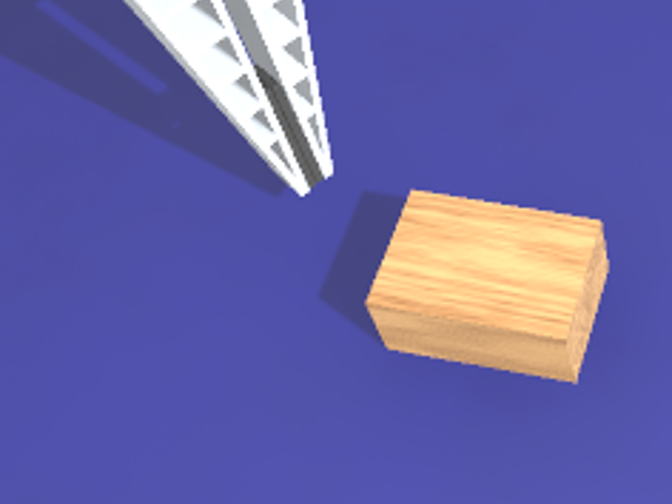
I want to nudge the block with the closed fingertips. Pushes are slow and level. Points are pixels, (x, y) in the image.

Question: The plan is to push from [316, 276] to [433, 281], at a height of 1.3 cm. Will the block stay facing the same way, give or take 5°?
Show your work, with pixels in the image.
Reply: In the image, it goes mostly right.
The center of mass is at [493, 285].
The push's line passes through the center of mass.
Pushing right, through the center of mass, slides it with almost no turn.
Answer: Yes.
